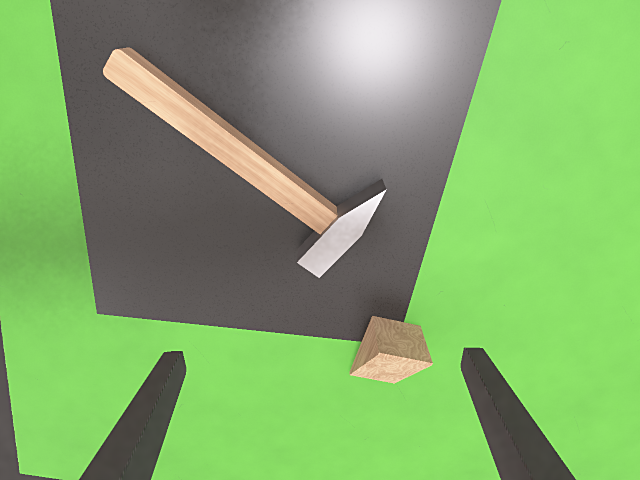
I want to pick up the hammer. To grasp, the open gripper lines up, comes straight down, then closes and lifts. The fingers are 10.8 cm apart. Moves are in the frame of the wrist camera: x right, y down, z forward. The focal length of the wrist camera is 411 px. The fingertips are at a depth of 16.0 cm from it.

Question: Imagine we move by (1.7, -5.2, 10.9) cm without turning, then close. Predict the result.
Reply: The fingers miss it, and close on air.

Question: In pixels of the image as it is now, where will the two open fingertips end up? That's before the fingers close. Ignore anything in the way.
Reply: (265, 231) and (429, 229)

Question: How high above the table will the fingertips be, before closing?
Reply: 2.4 cm

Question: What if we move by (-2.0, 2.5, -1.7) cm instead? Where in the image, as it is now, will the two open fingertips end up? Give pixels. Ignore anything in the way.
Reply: (113, 446) and (422, 442)

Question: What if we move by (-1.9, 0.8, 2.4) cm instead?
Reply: (161, 363) and (401, 360)
